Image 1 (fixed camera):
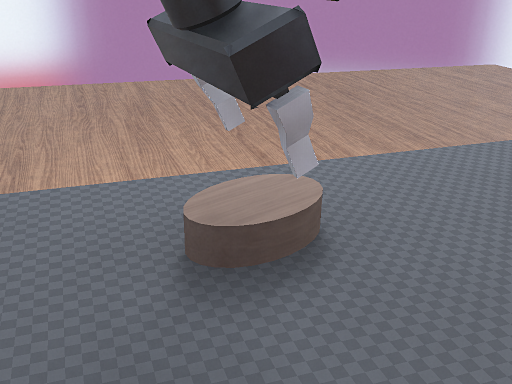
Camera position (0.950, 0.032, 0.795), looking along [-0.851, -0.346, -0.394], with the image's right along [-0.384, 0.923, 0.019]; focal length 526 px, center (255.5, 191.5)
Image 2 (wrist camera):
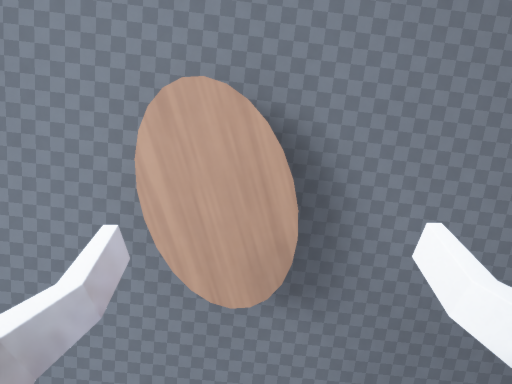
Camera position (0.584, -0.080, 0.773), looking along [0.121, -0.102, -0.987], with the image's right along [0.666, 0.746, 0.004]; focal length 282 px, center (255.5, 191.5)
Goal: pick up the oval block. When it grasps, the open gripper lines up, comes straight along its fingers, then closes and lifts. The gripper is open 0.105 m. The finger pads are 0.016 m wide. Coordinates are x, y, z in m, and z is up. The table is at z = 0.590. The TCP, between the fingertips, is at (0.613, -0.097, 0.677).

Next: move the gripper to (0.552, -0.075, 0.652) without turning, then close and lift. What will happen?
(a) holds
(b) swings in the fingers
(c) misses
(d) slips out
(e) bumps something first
c
